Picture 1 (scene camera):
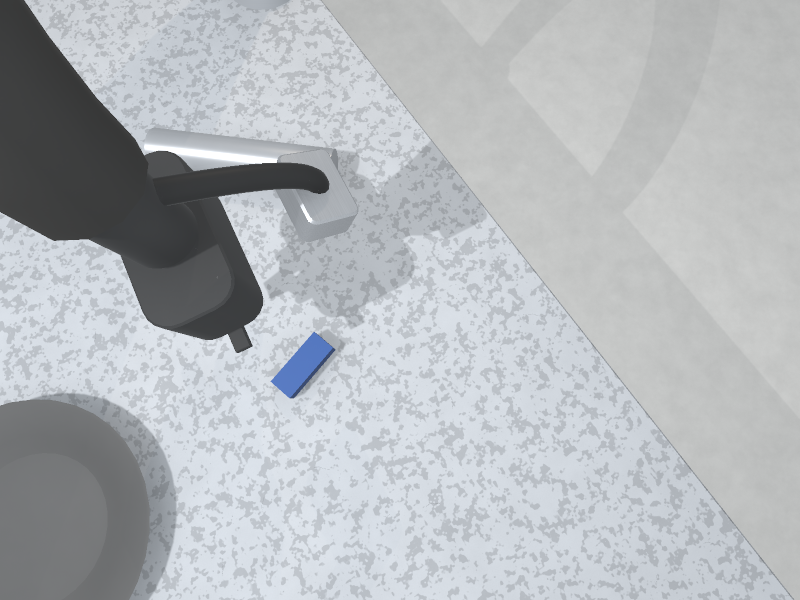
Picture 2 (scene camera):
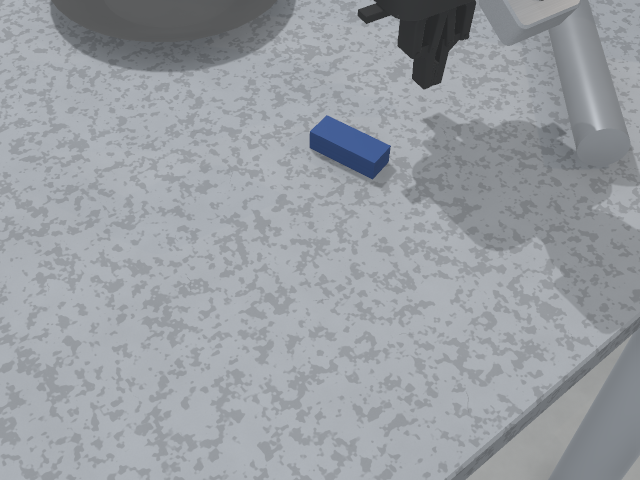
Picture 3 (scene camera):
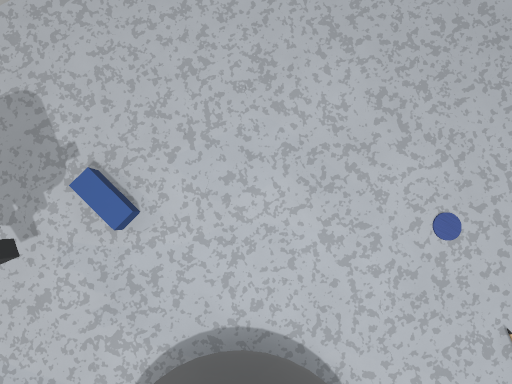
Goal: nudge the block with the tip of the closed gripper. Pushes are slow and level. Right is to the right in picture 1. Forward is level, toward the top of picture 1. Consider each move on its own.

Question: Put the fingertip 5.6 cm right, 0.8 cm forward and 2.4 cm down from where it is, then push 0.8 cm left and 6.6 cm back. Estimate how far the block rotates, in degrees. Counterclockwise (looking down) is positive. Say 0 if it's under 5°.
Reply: -24

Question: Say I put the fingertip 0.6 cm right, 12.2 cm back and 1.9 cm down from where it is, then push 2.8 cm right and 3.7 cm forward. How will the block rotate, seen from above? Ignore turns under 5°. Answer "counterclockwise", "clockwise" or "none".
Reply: none

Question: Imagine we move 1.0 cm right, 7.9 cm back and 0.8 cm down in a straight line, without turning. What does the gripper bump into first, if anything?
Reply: Nothing

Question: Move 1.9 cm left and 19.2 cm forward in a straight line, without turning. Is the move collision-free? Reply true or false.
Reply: false
